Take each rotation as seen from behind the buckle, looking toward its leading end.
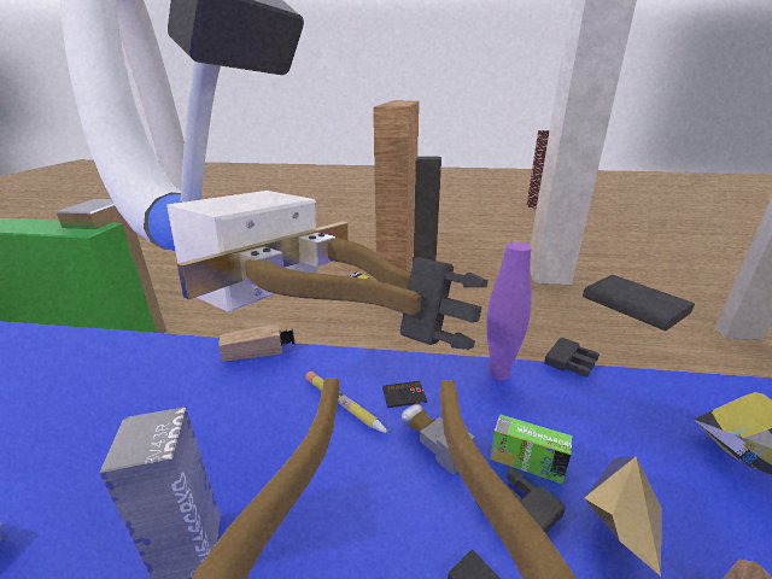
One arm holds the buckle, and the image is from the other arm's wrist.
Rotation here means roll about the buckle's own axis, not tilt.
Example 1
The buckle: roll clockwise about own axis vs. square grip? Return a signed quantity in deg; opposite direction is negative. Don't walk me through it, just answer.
-18
